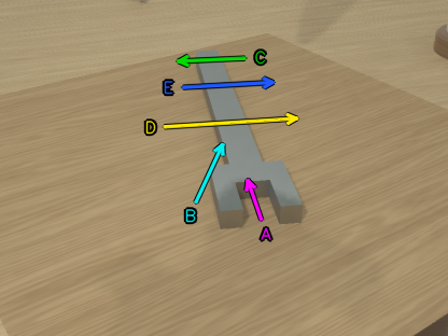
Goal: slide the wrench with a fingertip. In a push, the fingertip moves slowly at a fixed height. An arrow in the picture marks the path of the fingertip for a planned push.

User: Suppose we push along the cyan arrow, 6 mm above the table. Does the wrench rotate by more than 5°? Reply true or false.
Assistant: false
